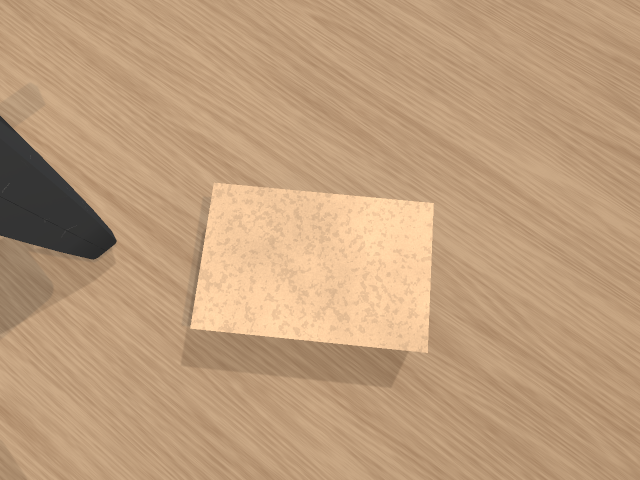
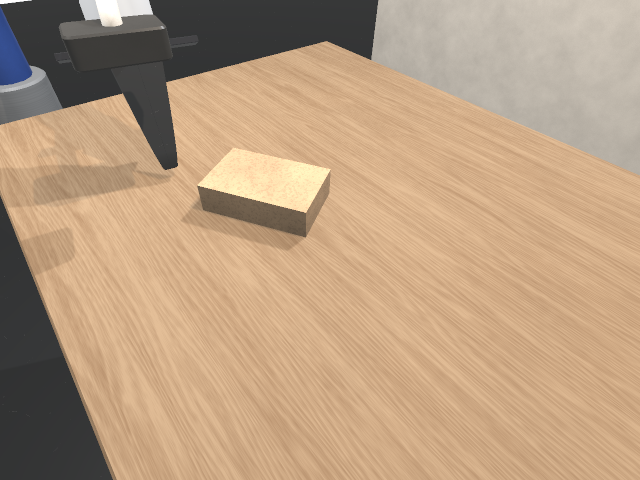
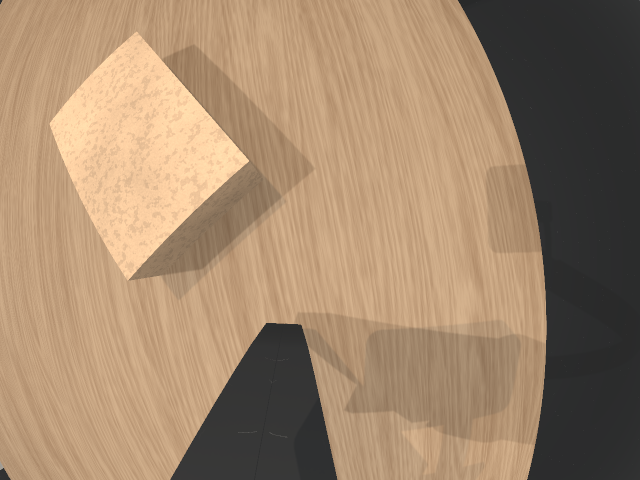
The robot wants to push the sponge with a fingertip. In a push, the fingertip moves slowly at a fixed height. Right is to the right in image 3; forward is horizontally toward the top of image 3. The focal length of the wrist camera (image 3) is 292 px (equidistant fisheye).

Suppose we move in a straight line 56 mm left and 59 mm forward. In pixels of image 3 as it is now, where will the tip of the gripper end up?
(166, 194)

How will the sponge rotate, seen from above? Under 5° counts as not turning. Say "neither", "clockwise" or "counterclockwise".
neither
